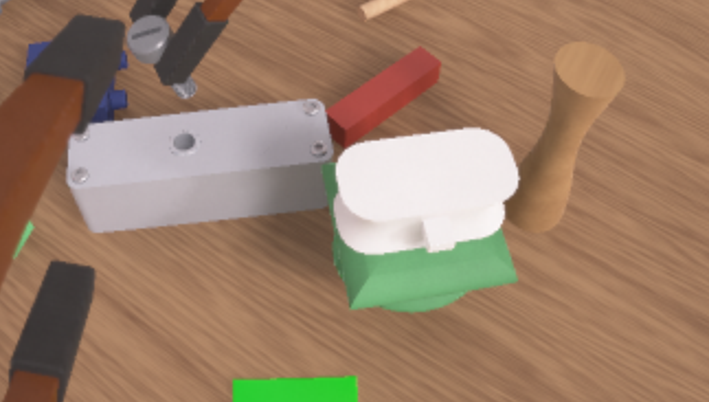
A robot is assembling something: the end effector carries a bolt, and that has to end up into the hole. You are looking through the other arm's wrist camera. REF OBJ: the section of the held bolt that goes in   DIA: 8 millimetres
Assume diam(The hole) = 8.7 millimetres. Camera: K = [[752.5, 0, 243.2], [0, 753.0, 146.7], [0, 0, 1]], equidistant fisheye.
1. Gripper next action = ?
Tilt the bolt's tail end 15° right and 8° away from the camera, pivoting on its leading end. Move the bolt 5 mm left and 1 mm towards the camera. Then slide it straight in.
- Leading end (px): [186, 89]
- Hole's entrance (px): [184, 141]
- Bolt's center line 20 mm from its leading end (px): [166, 61]
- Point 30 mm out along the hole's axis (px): [173, 91]
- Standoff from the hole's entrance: 28 mm
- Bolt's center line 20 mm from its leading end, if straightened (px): [179, 51]
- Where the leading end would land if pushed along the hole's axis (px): [195, 136]
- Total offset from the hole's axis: 5 mm
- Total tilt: 16°
